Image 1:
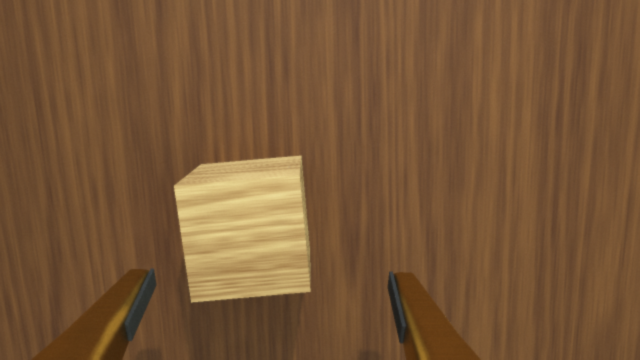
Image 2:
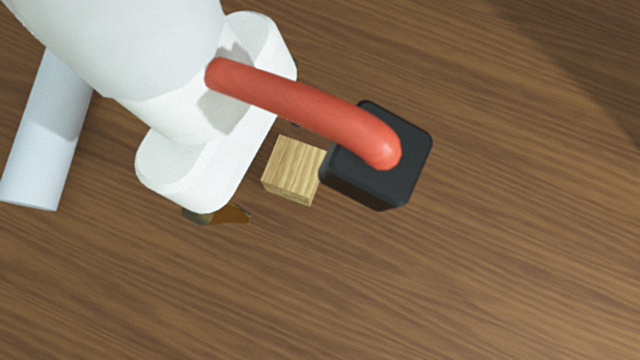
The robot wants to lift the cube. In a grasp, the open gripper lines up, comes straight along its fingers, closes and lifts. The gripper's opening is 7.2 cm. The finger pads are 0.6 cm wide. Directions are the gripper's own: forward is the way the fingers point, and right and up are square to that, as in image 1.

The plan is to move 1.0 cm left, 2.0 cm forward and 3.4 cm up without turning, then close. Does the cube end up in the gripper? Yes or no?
No

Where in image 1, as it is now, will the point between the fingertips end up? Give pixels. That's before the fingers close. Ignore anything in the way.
(243, 149)

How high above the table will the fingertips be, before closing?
2.4 cm
